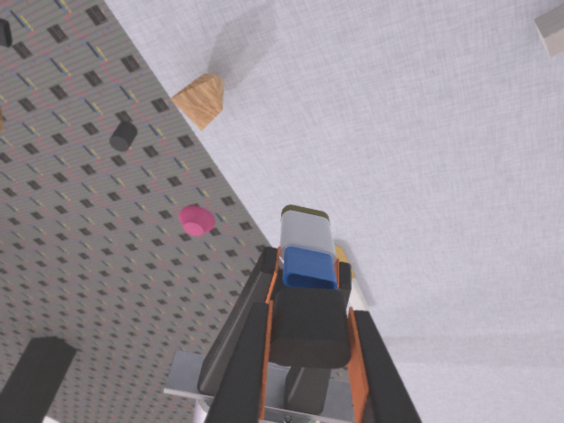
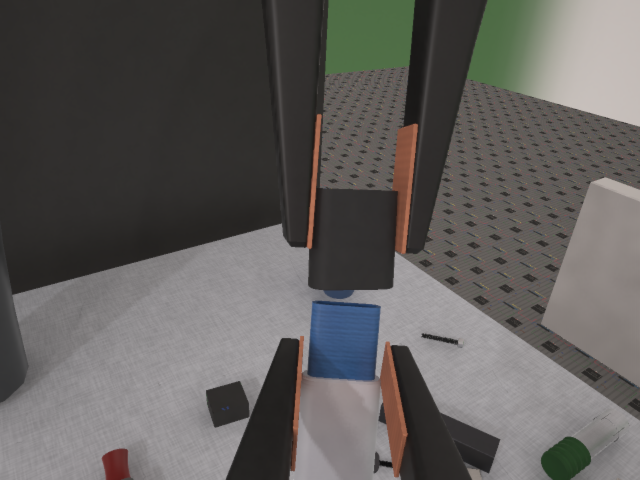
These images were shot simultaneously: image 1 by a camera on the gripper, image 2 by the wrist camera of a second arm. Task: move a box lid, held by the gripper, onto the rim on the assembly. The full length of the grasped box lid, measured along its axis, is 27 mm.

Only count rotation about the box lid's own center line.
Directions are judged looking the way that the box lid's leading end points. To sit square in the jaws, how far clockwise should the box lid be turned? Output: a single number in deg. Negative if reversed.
4
